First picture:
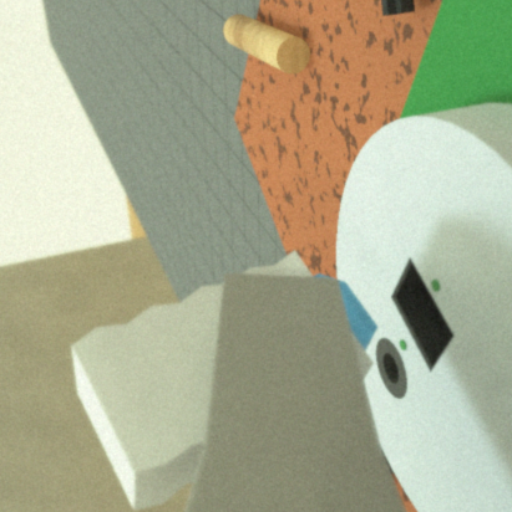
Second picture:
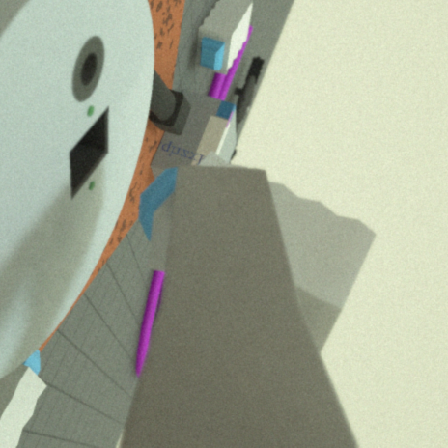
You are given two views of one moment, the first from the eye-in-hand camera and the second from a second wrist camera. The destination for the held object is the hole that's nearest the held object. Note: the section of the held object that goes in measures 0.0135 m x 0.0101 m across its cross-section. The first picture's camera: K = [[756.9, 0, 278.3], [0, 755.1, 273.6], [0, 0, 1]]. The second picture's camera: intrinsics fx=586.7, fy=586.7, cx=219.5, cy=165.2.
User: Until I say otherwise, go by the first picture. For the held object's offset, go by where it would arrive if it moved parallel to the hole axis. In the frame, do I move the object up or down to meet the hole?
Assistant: down
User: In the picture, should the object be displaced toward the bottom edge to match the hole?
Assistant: Yes
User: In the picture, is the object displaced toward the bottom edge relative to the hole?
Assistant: No
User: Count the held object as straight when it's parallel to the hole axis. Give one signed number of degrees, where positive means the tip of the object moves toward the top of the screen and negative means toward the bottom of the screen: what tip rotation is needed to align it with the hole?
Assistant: -8
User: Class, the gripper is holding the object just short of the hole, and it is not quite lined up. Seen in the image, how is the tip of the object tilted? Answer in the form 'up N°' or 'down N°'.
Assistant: up 8°
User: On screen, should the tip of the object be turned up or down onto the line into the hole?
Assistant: down
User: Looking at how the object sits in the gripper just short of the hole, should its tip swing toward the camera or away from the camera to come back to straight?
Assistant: Its tip should swing 5° toward the camera.
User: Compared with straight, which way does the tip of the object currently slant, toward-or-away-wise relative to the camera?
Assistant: Away from the camera
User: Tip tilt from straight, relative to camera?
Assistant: 5° away from the camera.
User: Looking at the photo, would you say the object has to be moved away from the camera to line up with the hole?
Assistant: Yes
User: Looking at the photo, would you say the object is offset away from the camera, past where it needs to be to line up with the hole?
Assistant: No
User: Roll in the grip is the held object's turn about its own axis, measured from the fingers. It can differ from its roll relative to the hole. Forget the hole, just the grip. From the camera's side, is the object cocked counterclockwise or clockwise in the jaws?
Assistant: clockwise
